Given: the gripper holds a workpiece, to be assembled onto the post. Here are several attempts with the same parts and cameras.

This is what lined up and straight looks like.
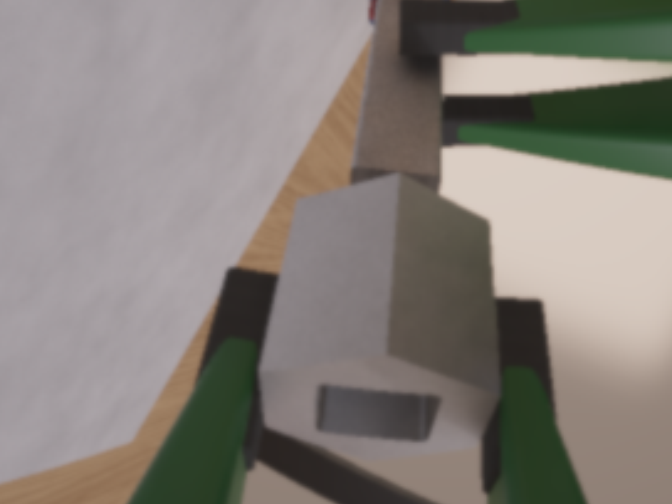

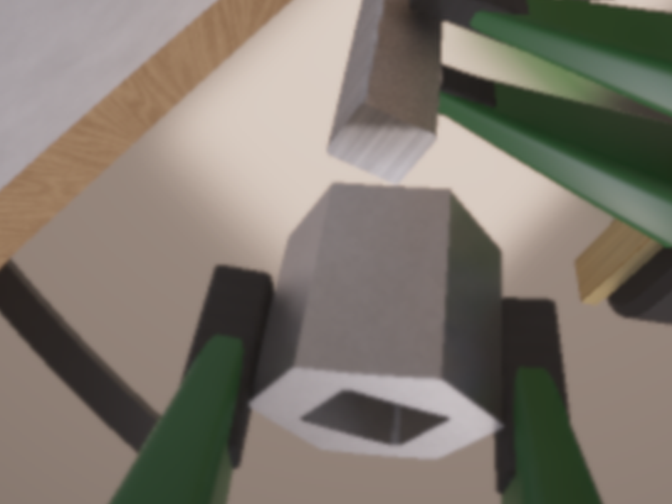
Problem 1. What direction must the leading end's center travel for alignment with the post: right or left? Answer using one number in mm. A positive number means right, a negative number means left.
-3.6
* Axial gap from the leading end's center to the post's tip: 16.0 mm

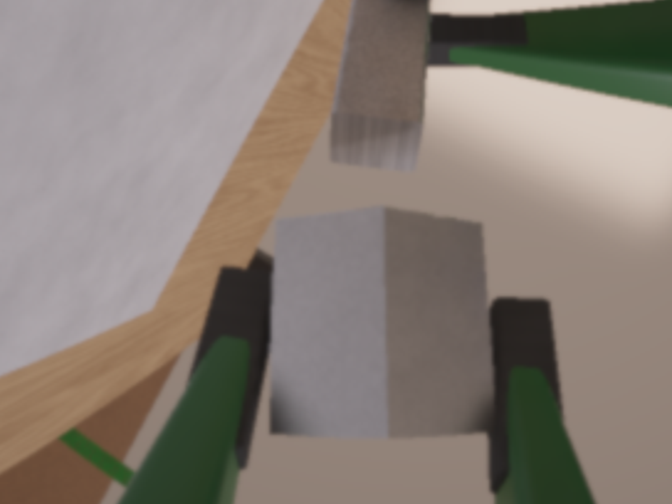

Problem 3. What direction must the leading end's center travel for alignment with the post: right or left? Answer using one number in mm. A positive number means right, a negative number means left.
-1.7
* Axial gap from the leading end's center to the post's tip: 14.8 mm

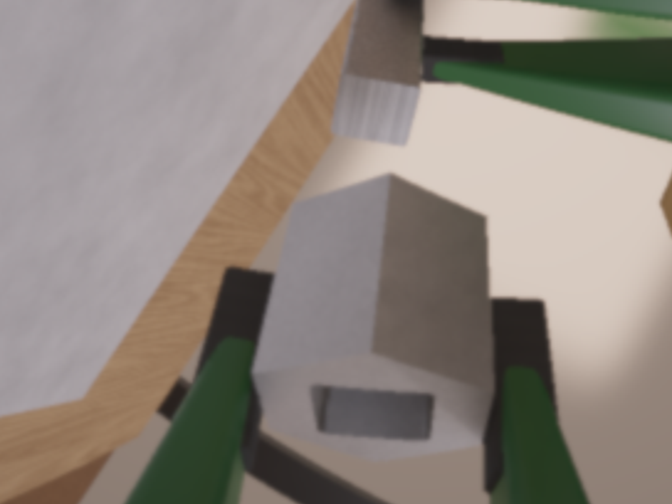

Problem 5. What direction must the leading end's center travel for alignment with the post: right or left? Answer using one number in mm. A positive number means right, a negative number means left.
-4.1
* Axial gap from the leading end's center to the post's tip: 24.6 mm

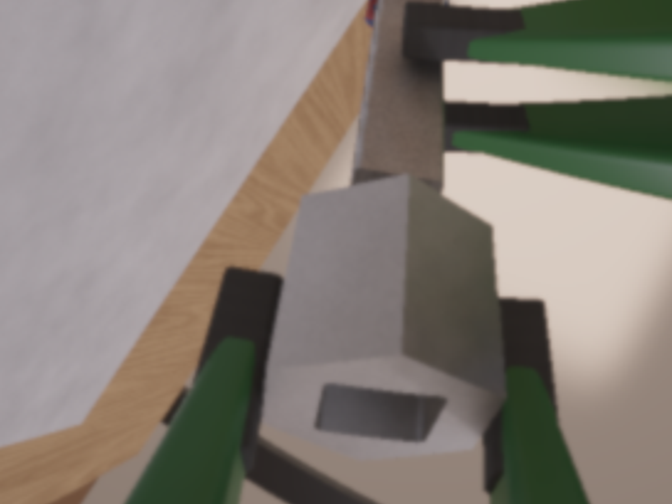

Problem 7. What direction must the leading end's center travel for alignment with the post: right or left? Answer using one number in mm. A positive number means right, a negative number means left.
0.1
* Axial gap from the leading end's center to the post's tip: 7.6 mm

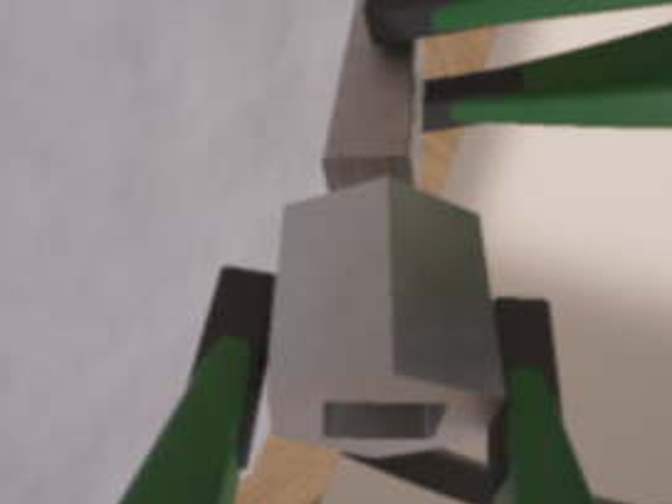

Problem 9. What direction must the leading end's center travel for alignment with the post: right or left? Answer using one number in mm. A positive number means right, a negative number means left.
-1.9
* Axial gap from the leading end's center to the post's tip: 10.3 mm

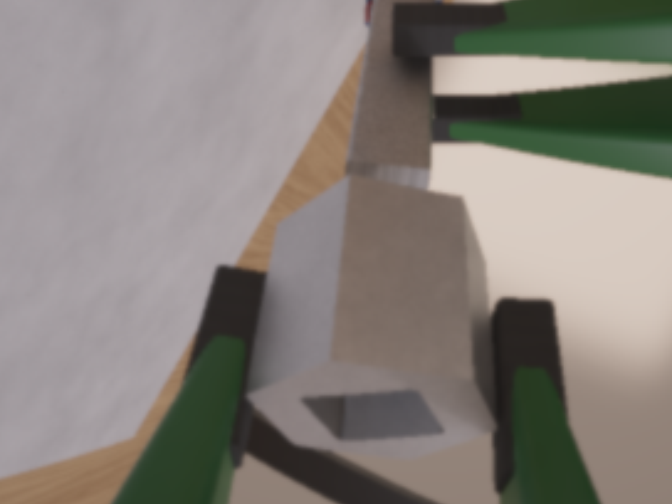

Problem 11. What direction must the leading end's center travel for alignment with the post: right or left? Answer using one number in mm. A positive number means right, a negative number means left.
-0.4
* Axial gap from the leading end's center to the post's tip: 13.2 mm

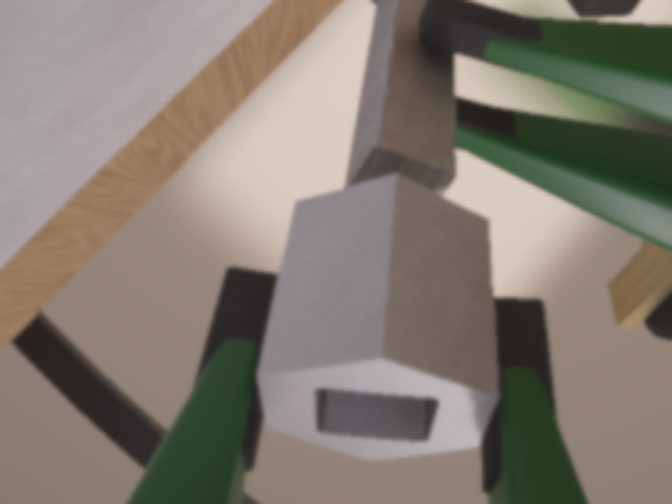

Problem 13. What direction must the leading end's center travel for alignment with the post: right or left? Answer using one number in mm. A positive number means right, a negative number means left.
0.6
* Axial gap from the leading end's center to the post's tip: 9.3 mm
